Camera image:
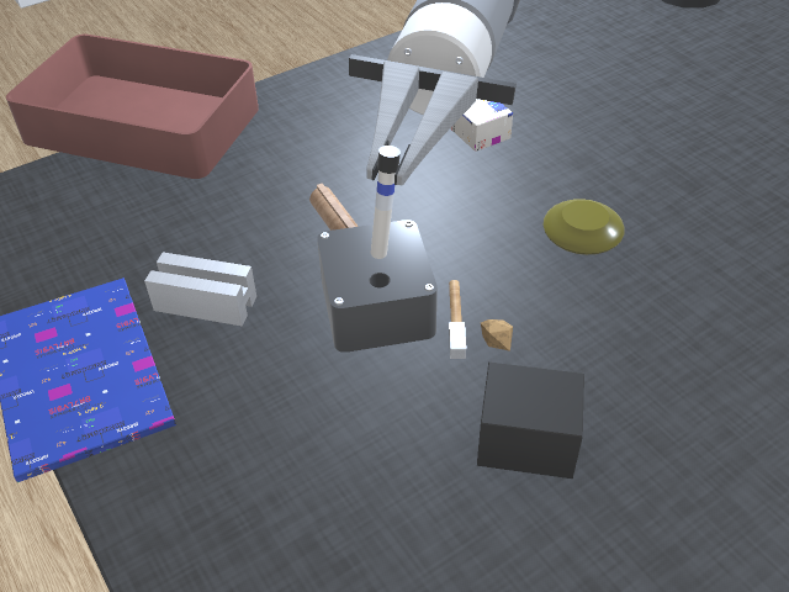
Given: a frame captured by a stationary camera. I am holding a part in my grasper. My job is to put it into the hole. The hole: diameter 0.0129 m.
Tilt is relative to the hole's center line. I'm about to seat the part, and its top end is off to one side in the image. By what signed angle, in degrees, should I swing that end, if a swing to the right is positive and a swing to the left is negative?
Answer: -7°

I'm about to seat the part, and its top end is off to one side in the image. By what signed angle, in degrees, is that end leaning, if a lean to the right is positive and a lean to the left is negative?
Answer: 7°

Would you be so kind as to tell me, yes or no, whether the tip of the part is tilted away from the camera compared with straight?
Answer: No

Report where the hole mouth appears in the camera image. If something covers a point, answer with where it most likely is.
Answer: (379, 280)

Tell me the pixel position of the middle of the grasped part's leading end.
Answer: (378, 254)

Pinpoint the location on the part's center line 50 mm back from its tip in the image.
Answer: (385, 186)

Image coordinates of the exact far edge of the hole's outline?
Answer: (379, 273)

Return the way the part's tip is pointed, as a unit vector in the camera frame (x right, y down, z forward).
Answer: [-0.09, 0.75, 0.66]

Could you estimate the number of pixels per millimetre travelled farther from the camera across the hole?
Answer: 1.1

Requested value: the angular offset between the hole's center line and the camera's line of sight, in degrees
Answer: 46°

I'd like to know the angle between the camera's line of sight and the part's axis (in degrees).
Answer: 52°

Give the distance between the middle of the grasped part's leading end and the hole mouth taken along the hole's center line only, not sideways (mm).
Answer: 23.7 mm

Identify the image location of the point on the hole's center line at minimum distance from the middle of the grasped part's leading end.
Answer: (378, 252)

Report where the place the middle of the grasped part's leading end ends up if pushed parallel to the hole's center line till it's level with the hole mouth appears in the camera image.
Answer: (379, 281)
